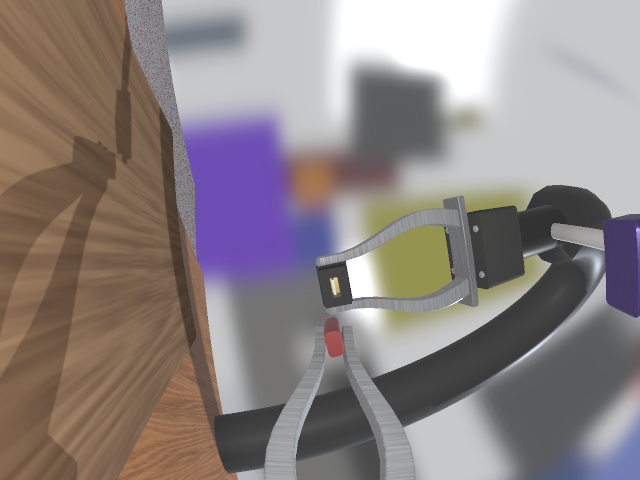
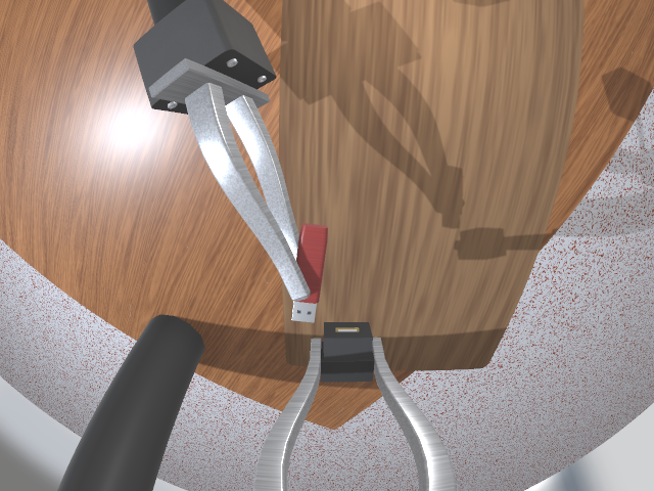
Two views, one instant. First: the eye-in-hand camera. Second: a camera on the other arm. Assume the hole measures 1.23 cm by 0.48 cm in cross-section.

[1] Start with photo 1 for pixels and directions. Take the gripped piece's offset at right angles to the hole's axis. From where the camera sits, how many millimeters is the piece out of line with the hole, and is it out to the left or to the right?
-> 1.3 mm, to the left
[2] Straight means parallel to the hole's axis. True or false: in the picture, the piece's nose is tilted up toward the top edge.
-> False
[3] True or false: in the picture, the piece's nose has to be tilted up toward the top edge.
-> True
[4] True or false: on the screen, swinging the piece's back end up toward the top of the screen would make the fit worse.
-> True
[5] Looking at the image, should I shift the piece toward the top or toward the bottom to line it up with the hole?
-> Shift it toward the top of the image.
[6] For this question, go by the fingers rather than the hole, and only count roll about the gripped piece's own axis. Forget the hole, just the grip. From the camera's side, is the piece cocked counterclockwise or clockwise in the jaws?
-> counterclockwise
